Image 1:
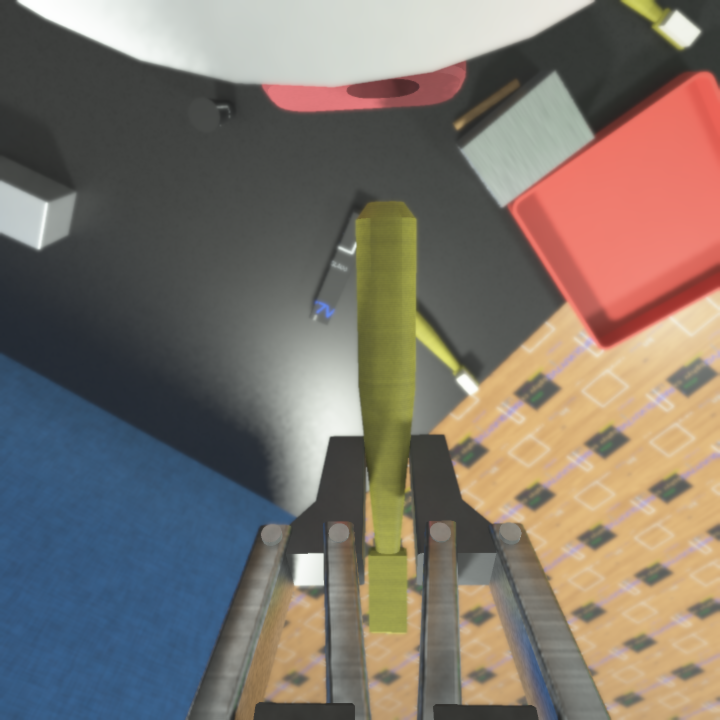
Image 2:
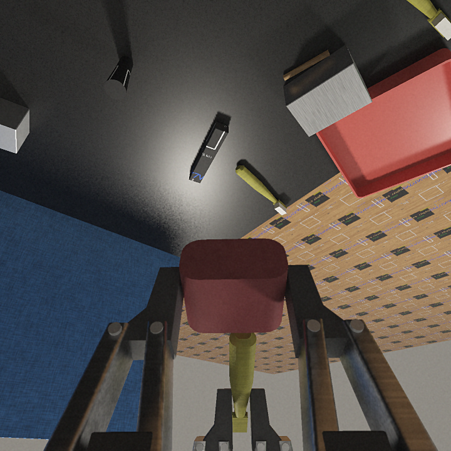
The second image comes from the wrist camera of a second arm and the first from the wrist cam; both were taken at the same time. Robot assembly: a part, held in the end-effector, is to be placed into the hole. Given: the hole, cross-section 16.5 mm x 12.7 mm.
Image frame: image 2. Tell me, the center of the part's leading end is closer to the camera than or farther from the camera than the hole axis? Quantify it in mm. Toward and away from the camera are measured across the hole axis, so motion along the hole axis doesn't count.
Farther, 7 mm
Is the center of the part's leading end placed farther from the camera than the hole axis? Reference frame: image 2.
Yes
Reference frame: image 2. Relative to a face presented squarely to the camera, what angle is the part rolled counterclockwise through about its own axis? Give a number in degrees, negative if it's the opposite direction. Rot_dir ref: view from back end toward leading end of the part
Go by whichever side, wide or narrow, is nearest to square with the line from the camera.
-4
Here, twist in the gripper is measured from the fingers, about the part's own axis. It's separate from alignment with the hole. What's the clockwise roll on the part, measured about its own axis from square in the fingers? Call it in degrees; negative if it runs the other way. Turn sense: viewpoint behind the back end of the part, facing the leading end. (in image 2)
0
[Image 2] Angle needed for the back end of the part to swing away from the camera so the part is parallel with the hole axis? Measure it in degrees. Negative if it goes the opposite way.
1
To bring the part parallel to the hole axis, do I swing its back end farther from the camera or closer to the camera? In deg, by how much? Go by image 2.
Farther, 1°
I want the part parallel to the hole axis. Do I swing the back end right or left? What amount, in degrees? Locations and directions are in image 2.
Right, 1°
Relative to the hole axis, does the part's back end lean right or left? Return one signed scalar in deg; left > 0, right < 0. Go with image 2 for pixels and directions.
1
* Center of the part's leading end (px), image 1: [385, 203]
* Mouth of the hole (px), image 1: [382, 89]
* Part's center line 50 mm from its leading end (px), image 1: [386, 398]
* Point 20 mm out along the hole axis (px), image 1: [385, 182]
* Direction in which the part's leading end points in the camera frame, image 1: [-0.02, -0.98, -0.18]
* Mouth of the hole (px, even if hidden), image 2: [243, 316]
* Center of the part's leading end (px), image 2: [243, 333]
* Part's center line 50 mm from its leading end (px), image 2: [241, 381]
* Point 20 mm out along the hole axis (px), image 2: [243, 340]
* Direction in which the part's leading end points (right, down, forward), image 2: [-0.01, -0.82, -0.57]
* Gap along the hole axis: 24 mm
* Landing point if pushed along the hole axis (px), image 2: [243, 305]
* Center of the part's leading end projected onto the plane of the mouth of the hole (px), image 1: [383, 98]
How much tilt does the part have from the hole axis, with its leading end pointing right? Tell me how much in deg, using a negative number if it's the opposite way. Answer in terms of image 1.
1
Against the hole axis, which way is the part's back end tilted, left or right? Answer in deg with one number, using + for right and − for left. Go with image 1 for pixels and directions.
-1
